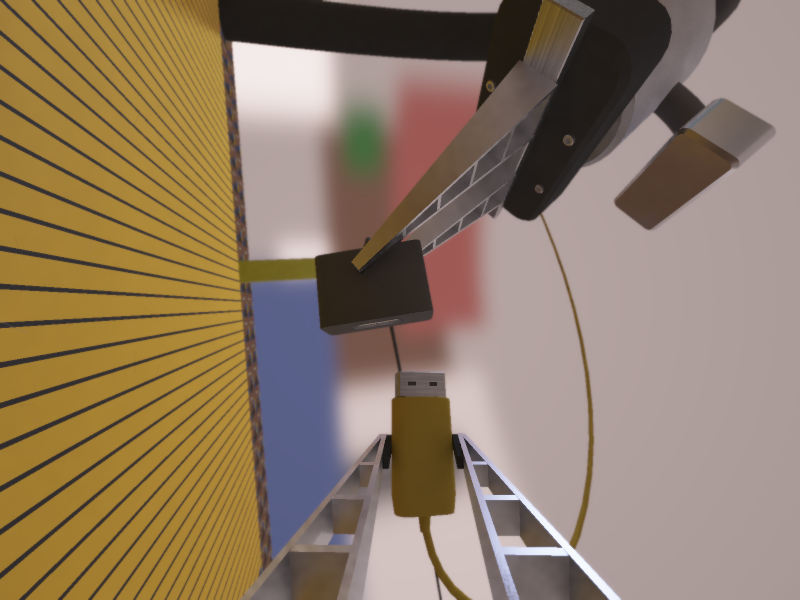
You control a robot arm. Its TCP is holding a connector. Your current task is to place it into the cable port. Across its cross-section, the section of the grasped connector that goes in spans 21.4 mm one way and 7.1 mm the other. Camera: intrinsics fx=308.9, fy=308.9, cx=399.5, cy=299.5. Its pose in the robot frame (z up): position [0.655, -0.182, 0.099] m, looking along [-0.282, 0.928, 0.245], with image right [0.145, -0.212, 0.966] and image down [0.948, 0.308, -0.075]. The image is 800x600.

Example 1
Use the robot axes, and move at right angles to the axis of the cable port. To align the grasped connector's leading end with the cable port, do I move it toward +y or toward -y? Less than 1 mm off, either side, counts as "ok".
-y

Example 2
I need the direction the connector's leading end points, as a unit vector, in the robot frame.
[-0.98, 0.07, 0.16]

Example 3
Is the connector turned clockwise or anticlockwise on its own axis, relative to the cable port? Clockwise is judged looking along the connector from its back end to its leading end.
Clockwise

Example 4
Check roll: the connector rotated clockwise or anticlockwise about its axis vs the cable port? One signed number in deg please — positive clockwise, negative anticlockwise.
17

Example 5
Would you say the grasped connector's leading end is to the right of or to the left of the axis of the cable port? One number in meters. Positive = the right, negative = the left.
0.0149

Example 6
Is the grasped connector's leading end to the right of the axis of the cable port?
Yes

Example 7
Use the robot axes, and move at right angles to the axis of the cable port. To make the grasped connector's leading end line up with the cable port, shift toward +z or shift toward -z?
-z

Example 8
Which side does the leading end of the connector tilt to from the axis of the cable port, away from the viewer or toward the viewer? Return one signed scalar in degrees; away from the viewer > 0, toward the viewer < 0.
6

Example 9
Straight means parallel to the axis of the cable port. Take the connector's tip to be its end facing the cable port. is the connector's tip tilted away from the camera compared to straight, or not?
yes

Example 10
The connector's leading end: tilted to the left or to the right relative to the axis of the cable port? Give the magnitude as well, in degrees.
Right, 8°

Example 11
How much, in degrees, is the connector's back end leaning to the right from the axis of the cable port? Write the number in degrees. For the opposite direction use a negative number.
-8

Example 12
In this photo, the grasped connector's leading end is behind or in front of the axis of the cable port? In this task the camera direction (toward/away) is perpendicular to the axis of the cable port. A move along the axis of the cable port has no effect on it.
Behind

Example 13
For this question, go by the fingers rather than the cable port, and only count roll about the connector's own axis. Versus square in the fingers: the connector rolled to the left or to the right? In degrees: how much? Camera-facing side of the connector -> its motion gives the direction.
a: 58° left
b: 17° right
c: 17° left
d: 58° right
b

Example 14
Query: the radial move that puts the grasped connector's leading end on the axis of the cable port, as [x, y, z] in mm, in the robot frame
[0.1, -6.1, -16.7]

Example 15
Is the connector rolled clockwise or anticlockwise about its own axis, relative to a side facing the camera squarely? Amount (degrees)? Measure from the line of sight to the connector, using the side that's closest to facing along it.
Clockwise, 17°
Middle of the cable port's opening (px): (378, 324)
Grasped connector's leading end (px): (419, 373)
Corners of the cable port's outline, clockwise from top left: (351, 326), (402, 318), (403, 321), (355, 329)
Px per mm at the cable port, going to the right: 2.3
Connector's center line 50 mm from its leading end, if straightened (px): (440, 500)
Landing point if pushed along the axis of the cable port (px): (411, 323)
